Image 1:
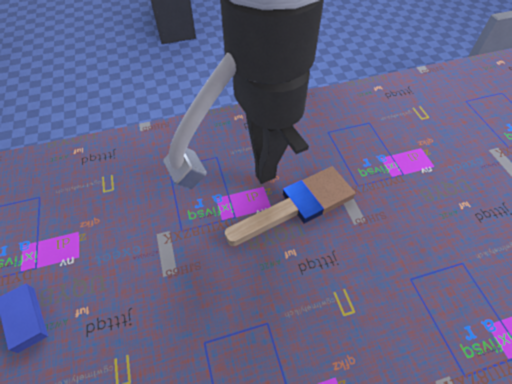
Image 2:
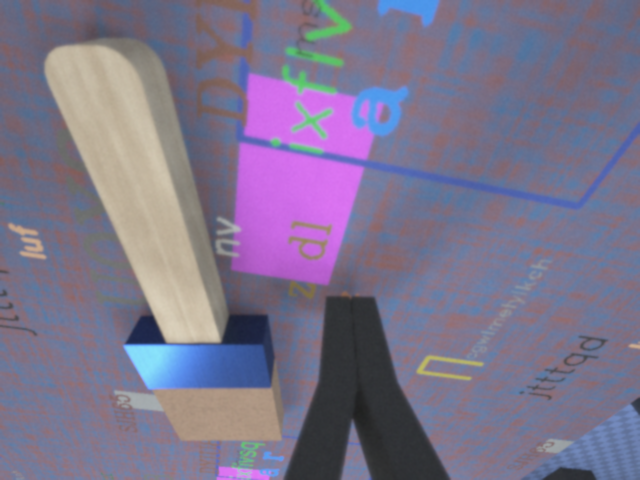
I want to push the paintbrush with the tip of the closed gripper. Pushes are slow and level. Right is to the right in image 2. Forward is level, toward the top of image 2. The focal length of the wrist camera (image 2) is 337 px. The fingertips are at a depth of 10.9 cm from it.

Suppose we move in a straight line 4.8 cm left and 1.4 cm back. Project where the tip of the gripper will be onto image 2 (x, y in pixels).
(208, 344)

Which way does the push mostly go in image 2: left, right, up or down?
left

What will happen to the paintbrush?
It slides along with almost no turn.

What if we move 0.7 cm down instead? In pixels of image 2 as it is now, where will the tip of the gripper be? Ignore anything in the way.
(347, 302)
